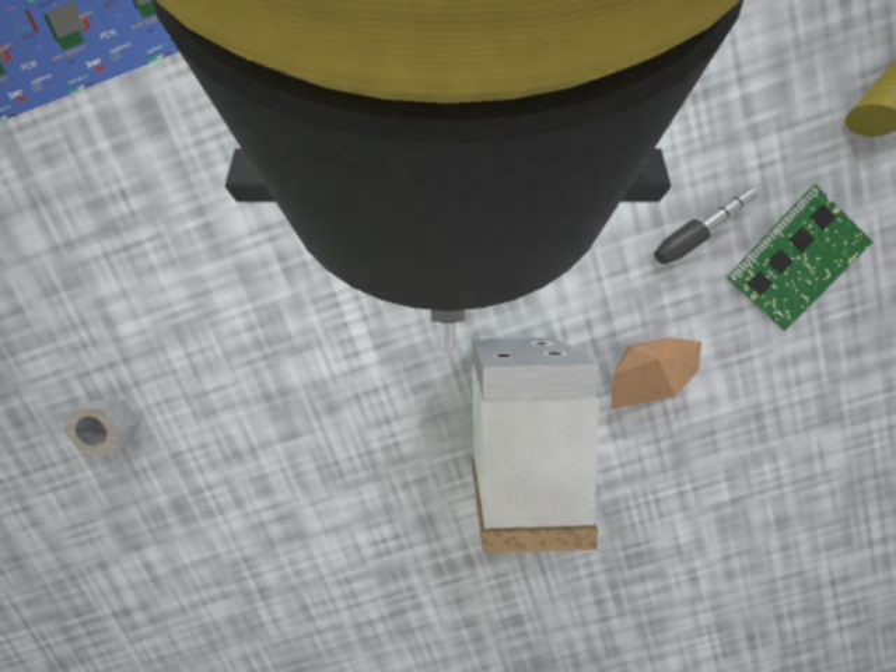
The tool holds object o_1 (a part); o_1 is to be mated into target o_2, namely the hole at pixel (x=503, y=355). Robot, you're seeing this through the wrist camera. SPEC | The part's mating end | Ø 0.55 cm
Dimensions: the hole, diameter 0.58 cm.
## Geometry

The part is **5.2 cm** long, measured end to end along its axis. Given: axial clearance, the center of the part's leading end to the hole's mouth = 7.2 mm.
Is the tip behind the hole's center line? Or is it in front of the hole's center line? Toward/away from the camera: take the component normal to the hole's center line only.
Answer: In front
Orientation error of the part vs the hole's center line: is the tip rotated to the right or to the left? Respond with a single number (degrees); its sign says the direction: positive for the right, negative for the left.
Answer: -2
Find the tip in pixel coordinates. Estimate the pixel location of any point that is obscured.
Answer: (447, 350)
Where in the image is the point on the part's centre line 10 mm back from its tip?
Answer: (447, 323)
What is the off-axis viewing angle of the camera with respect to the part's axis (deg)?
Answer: 79°
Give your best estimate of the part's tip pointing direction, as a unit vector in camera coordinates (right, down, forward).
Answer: [0.00, 0.99, 0.15]
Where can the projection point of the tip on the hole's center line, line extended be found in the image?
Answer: (503, 338)
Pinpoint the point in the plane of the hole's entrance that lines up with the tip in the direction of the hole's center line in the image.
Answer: (448, 368)
